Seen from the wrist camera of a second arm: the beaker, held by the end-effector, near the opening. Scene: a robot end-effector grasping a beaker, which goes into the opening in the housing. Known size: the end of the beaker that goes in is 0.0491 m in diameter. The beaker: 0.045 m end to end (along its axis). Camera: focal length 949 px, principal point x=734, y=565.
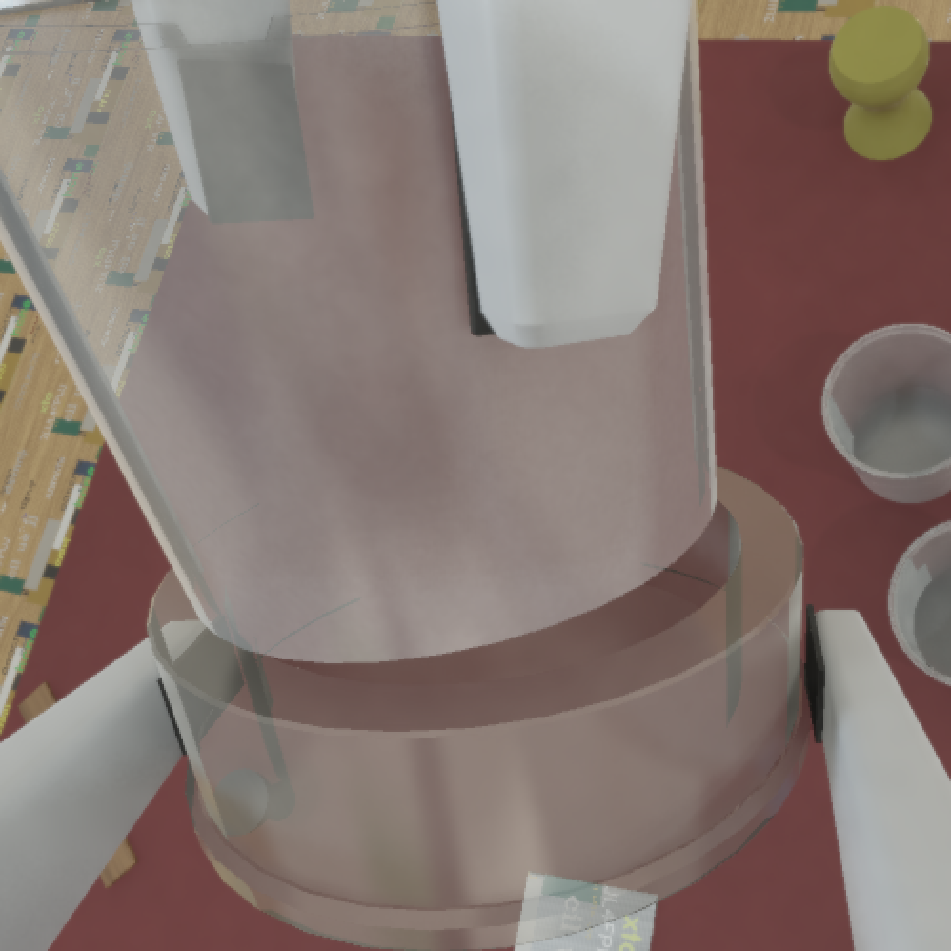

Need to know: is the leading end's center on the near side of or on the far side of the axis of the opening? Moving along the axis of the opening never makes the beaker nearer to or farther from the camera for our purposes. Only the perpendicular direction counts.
Near side

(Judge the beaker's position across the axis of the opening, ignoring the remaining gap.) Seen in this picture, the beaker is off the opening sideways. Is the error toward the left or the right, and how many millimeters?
Toward the left, 3 mm

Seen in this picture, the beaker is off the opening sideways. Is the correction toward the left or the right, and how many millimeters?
Toward the right, 3 mm

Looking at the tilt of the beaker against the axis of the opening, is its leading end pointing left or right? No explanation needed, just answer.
Right
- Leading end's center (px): x=467, y=520
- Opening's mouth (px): x=495, y=544
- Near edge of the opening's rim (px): x=518, y=677
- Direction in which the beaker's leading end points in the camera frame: [0.10, 0.88, 0.47]
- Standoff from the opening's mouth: 8 mm
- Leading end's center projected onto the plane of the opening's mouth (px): x=477, y=589
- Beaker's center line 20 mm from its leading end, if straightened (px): x=436, y=313
